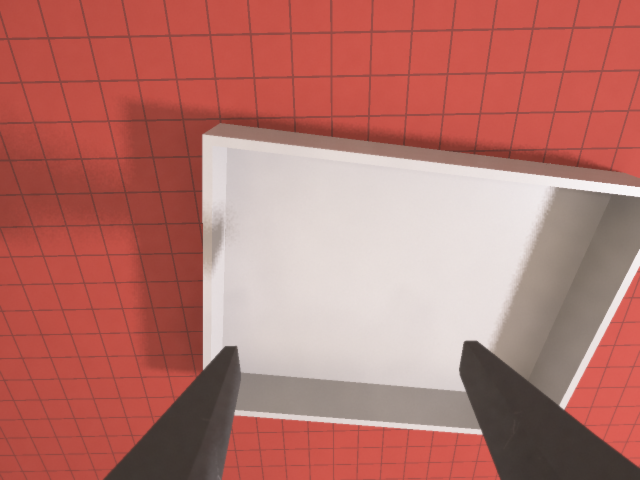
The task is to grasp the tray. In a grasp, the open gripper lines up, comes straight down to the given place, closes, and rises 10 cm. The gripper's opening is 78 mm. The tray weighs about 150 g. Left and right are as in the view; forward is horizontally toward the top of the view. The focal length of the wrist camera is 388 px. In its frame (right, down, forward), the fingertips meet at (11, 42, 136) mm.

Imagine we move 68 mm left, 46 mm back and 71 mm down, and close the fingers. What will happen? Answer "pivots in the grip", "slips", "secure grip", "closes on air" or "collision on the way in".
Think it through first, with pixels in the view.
Open fingertips: (148, 336) and (286, 333)
Their height above the table: 10 mm
Way in: clear.
The fingers overlap it by 22 mm from their tips.
Width at the pads: 6 mm
Once gripped, the pads press on it head-on.
Weight: about 150 g
Center of mass: (400, 292), 105 mm horizontally from the middle of where it's gripped
The pads can hold that.
Answer: secure grip
